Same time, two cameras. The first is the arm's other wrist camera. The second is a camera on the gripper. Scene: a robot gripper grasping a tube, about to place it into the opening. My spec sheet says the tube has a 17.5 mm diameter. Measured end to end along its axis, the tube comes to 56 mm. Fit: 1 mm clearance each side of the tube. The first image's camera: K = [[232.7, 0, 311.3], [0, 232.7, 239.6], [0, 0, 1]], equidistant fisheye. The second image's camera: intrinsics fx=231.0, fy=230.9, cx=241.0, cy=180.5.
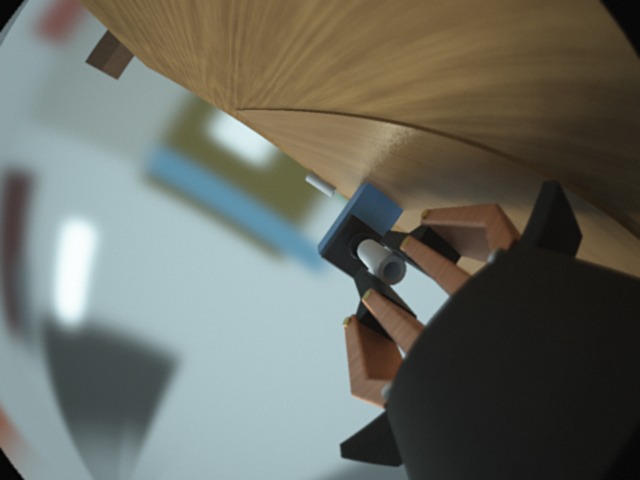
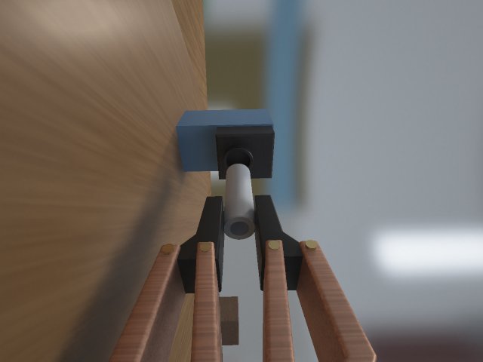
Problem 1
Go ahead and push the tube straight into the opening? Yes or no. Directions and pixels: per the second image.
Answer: Yes. It's lined up and straight, so push it straight in.
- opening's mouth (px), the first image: [362, 246]
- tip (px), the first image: [368, 250]
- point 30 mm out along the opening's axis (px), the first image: [371, 253]
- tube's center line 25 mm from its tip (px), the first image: [377, 258]
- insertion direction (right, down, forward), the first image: [0.00, -0.15, 0.99]
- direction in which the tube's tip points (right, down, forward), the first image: [0.00, -0.15, 0.99]
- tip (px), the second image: [238, 174]
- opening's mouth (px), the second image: [238, 161]
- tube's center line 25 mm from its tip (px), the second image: [238, 194]
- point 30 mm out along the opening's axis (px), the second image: [238, 181]
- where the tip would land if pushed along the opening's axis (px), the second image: [237, 161]
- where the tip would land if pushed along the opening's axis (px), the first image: [363, 246]
